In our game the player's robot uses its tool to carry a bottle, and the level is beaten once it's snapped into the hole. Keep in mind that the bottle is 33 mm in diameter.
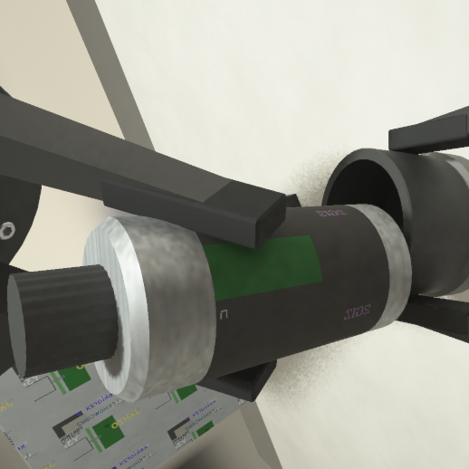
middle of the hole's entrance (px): [360, 224]
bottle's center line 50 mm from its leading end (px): [179, 298]
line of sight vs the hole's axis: 53°
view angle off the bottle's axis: 49°
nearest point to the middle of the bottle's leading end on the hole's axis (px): [355, 224]
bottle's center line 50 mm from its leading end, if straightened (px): [173, 279]
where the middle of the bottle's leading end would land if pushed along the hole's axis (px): [376, 264]
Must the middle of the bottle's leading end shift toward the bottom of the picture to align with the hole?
no
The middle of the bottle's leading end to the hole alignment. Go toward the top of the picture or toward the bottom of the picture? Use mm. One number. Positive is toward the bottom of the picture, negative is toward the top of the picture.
-11.3
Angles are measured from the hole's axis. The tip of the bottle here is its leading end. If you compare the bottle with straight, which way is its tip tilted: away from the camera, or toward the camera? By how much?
Away from the camera, 3 degrees
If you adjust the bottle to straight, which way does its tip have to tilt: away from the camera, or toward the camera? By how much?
Toward the camera, 3 degrees
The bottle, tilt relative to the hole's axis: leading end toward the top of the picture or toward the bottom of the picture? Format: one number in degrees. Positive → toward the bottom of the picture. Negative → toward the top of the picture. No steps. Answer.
-4
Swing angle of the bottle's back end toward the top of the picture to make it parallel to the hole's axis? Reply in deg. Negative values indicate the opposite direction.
4
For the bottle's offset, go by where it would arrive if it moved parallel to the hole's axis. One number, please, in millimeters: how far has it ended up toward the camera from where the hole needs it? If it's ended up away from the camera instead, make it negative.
+7.0 mm
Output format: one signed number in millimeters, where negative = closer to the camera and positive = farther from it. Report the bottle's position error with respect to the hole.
-7.0
